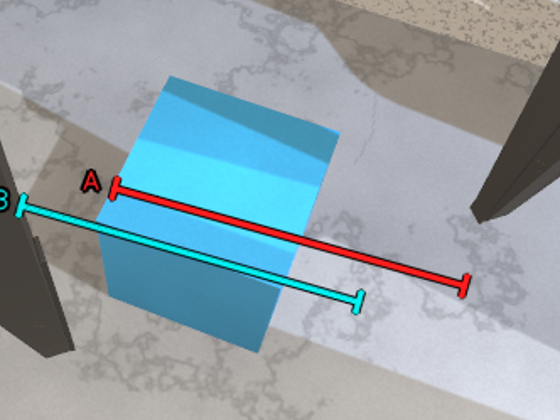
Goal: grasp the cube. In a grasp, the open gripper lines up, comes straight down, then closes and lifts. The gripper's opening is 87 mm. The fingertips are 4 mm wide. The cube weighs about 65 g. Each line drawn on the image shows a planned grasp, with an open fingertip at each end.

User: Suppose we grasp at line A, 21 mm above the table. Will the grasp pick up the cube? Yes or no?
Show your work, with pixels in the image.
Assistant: Open fingertips: (114, 188) and (464, 285)
Way in: clear.
The fingers overlap it by 21 mm from their tips.
Width at the pads: 41 mm
Once gripped, the pads press on it about 5° from head-on.
Weight: about 65 g
Center of mass: (215, 220), 1 mm horizontally from the middle of where it's gripped
The pads can hold that.
Answer: Yes
